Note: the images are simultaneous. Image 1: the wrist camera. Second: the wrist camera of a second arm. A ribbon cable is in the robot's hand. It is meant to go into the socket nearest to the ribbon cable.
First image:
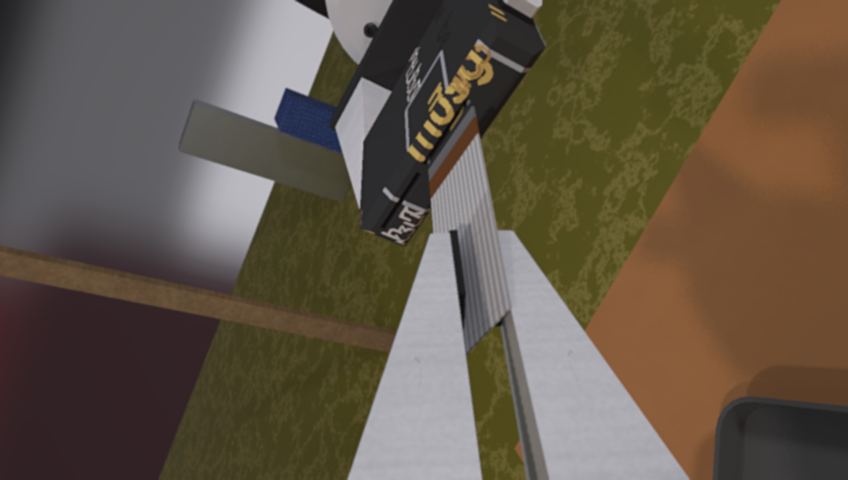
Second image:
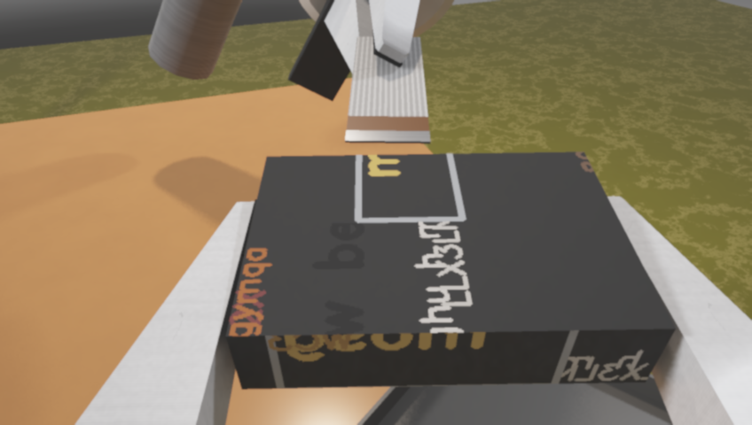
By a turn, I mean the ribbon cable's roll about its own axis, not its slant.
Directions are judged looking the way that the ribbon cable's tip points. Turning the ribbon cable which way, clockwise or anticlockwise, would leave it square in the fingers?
anticlockwise
